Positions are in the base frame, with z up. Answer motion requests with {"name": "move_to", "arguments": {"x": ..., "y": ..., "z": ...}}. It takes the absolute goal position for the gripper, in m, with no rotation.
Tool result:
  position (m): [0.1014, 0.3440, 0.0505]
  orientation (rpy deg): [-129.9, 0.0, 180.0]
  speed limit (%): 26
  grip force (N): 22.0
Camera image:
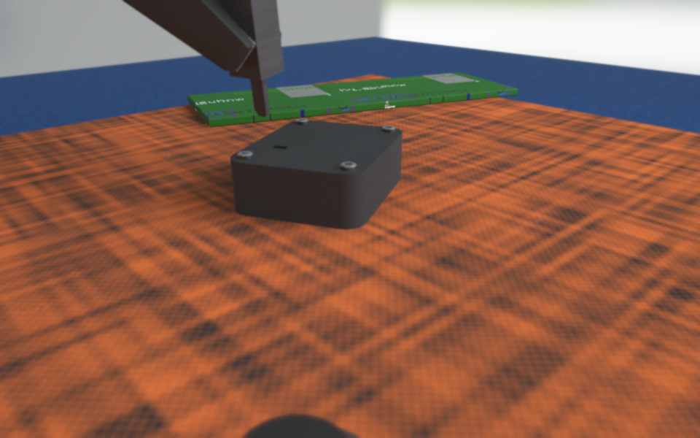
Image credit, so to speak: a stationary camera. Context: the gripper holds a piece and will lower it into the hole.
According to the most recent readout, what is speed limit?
26%
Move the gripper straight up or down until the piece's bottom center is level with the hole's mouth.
{"name": "move_to", "arguments": {"x": 0.1014, "y": 0.3440, "z": 0.0384}}
